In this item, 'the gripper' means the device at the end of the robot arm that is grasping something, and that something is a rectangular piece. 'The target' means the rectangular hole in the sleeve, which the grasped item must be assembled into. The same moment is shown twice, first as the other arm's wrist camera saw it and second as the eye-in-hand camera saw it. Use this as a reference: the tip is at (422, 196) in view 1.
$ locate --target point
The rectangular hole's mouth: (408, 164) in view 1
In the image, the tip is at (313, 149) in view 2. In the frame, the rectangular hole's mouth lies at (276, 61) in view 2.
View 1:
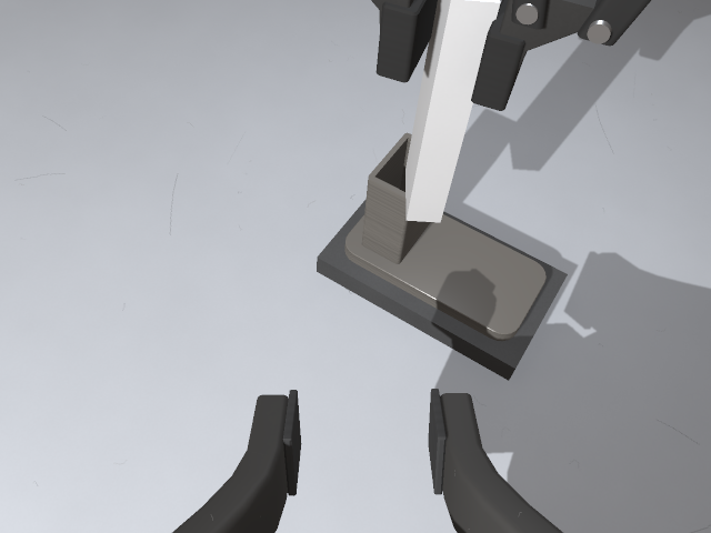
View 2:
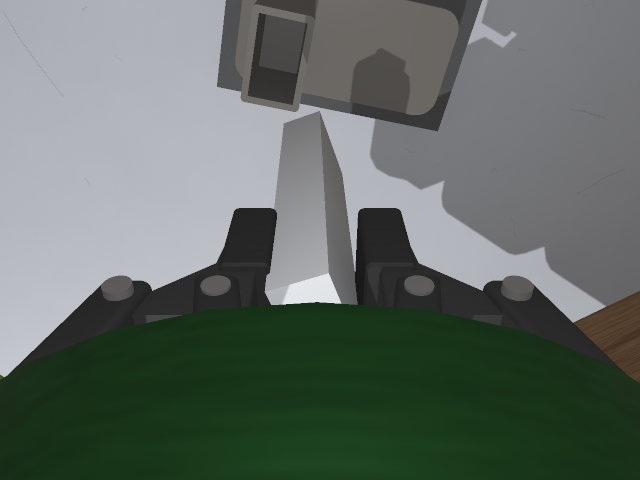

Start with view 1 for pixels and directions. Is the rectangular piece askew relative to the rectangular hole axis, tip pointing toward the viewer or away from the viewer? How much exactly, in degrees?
0°

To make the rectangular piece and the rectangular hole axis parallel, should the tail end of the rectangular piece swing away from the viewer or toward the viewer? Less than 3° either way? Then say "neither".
neither

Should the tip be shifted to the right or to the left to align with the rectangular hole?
Left

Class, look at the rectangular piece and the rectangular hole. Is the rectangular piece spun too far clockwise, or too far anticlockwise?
anticlockwise

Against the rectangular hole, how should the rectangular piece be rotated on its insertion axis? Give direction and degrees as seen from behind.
Clockwise 31°

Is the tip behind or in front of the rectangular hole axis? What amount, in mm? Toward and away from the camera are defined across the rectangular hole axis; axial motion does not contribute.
In front, 24.2 mm

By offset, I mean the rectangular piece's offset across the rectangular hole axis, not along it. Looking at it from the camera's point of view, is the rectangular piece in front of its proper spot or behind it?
front

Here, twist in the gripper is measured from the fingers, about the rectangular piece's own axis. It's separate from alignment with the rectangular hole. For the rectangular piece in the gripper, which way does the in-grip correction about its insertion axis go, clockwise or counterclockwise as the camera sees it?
clockwise

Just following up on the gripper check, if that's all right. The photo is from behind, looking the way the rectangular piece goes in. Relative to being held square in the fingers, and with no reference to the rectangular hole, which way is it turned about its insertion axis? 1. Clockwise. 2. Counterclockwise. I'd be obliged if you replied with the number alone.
2
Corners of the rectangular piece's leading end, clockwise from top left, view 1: (405, 170), (437, 173), (440, 222), (406, 220)
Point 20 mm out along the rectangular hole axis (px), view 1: (415, 123)
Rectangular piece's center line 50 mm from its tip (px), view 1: (449, 74)
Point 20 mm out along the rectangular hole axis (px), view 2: (271, 79)
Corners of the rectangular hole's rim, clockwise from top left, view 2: (258, 12), (307, 23), (292, 105), (247, 95)
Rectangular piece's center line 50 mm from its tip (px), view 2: (315, 238)
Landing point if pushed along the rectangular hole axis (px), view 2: (314, 134)
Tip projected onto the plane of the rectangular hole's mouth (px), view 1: (417, 219)

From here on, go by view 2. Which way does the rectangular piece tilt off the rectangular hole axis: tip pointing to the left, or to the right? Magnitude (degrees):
Left, 1°
